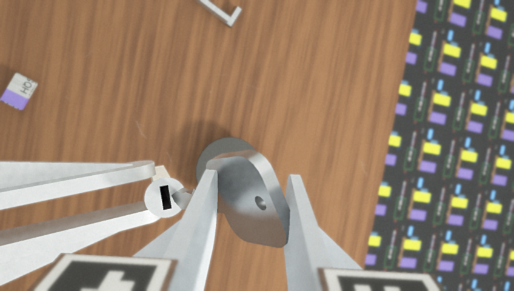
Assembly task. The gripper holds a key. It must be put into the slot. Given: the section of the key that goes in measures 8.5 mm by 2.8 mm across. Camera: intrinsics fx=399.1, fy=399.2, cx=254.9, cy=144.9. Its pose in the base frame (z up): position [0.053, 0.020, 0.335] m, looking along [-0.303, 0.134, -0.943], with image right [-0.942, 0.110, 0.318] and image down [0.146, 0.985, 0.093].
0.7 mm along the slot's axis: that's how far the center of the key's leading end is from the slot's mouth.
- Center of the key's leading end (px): (175, 196)
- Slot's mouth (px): (165, 197)
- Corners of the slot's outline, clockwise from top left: (159, 186), (168, 184), (171, 208), (163, 210)
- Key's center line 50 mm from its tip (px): (258, 199)
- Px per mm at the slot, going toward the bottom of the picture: 2.8
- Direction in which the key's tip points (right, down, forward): [-0.58, 0.09, 0.81]
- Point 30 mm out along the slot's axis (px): (175, 220)
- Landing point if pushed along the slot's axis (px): (175, 196)
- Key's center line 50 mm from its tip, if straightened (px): (199, 242)

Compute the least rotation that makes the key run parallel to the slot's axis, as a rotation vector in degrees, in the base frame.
[-8, 19, 0]

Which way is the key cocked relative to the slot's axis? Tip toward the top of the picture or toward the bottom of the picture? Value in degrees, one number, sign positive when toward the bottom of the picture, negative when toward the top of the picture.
+10

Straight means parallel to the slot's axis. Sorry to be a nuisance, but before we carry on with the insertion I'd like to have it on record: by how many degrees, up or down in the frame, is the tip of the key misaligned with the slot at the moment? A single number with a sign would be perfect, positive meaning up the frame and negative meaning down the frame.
-10°

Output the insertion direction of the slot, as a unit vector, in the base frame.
[-0.02, 0.00, -1.00]

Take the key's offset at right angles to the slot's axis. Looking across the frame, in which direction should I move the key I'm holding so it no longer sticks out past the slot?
To the left.

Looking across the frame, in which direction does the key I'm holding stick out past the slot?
To the right.

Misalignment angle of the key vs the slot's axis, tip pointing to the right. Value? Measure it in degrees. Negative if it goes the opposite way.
-18

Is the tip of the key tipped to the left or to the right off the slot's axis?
Left

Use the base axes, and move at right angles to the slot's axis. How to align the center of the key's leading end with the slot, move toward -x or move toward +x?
+x

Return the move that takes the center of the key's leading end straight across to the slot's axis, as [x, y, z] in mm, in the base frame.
[3.5, -0.1, -0.1]

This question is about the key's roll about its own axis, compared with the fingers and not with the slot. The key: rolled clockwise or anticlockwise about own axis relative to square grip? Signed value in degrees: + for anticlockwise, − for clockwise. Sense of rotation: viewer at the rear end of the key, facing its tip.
+32

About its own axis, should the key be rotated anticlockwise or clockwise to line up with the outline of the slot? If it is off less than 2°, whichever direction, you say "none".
Clockwise
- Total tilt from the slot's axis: 21°
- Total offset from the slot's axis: 3.5 mm
